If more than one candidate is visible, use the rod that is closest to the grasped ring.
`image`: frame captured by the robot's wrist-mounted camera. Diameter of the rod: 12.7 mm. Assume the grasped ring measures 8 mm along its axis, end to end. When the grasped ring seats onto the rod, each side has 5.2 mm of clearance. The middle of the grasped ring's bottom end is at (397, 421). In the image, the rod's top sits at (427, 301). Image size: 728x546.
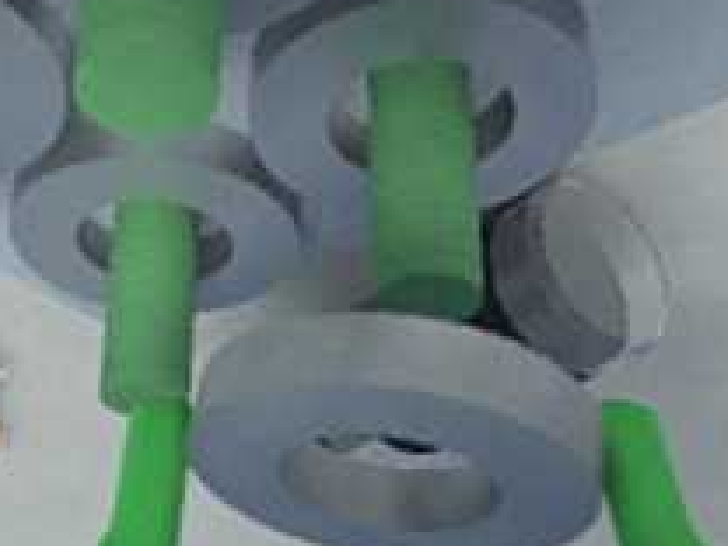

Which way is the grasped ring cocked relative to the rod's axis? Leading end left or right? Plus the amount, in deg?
right, 8.8°
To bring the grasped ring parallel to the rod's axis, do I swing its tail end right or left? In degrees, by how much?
right, 8.8°
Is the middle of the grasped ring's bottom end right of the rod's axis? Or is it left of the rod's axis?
left
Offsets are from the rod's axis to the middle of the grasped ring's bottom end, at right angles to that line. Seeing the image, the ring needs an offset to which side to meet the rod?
The right
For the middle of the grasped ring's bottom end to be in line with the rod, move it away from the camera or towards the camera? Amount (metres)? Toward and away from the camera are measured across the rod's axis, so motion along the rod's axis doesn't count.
away, 0.0050 m
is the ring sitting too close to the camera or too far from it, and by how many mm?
too close to the camera, 5.0 mm
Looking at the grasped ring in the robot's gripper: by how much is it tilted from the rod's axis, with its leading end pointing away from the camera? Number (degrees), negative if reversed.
4.5
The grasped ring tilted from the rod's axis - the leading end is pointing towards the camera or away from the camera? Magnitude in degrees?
away, 4.5°
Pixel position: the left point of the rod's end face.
(372, 303)
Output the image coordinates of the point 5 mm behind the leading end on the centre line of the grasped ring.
(391, 463)
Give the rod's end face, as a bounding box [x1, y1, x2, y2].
[372, 272, 483, 327]
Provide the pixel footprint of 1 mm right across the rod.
8.8
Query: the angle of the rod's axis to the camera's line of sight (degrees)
60.9°
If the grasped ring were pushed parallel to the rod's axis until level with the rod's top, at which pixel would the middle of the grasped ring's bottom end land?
(393, 280)
